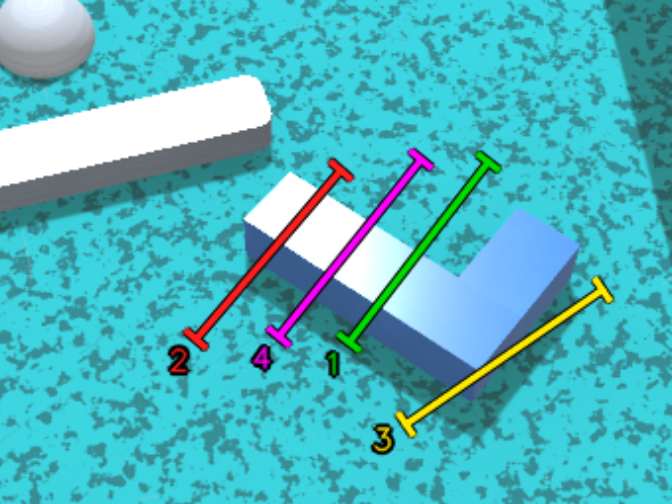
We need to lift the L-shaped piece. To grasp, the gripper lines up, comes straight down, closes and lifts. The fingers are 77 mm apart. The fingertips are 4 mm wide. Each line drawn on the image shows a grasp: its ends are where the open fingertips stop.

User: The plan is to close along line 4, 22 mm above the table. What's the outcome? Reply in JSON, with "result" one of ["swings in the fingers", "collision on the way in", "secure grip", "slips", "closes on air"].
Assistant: {"result": "closes on air"}
